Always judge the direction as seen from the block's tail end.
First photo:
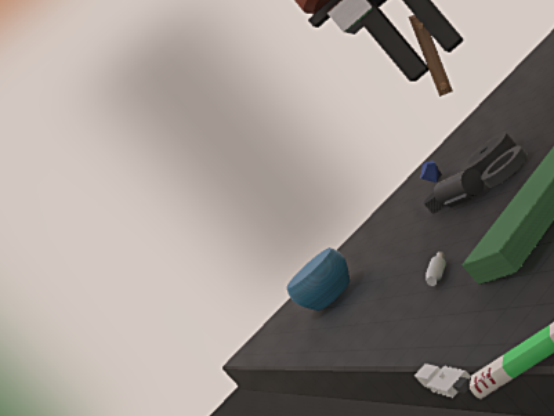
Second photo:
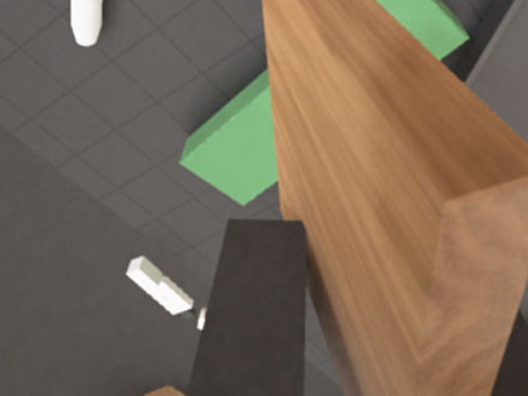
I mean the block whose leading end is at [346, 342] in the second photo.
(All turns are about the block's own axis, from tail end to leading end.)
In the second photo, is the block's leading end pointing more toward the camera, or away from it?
Away
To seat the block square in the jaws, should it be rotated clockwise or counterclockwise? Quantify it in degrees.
19° clockwise
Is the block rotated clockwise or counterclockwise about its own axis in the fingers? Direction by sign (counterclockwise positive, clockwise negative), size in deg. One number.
19
